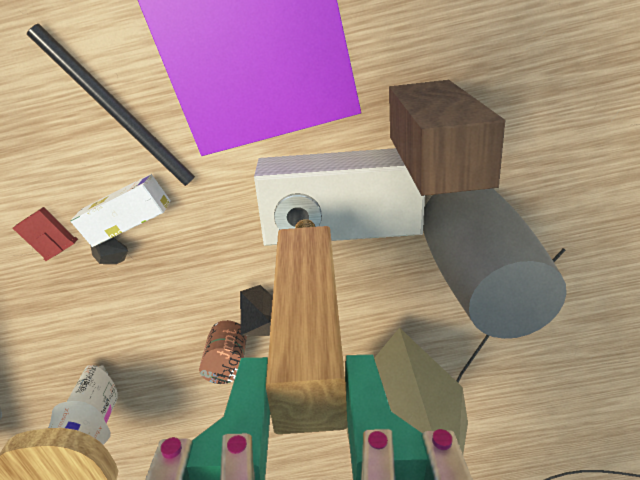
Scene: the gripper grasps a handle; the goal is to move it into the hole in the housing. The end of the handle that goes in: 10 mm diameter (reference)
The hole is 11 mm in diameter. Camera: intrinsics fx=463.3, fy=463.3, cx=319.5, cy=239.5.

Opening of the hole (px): [297, 217]
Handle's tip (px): [305, 227]
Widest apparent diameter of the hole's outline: 22 px
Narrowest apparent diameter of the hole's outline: 20 px
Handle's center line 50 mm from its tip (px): [306, 292]
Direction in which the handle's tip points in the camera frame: [-0.03, -0.51, 0.86]
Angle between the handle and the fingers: 2 deg
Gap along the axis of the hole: 10.9 mm
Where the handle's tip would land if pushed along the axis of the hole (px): [305, 217]
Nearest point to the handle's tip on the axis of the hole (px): [297, 227]
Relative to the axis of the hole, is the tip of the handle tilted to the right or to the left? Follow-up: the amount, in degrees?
0 deg
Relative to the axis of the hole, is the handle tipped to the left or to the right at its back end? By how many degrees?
0 deg
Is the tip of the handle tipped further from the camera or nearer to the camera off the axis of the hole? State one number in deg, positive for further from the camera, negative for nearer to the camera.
-1
